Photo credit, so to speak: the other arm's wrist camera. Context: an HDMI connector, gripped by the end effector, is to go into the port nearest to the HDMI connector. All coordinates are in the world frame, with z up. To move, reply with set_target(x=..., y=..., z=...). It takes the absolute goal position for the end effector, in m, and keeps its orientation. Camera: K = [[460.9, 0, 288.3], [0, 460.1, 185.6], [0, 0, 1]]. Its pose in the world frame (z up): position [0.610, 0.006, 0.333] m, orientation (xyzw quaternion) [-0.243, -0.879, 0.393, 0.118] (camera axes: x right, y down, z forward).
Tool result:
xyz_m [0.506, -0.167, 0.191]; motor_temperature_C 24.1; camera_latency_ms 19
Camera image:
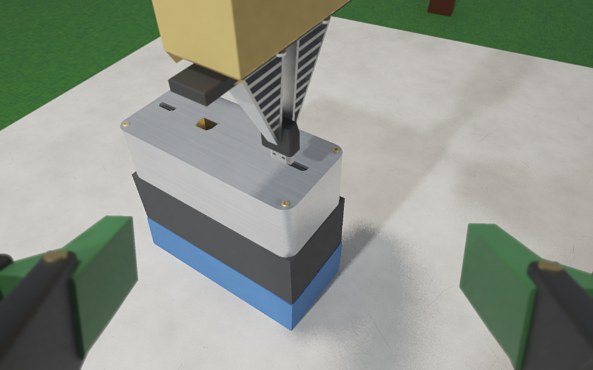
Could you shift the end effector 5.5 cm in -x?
set_target(x=0.451, y=-0.167, z=0.191)
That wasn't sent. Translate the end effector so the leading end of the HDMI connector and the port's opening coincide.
set_target(x=0.489, y=-0.176, z=0.173)
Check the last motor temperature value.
24.1 C
